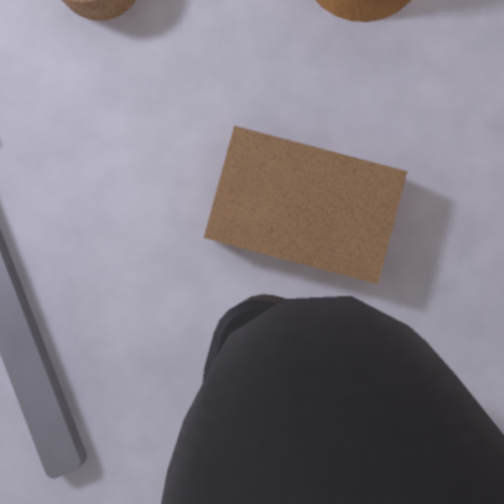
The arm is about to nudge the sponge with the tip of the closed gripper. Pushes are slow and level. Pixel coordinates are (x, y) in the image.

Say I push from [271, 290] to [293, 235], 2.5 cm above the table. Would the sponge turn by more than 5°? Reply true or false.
false
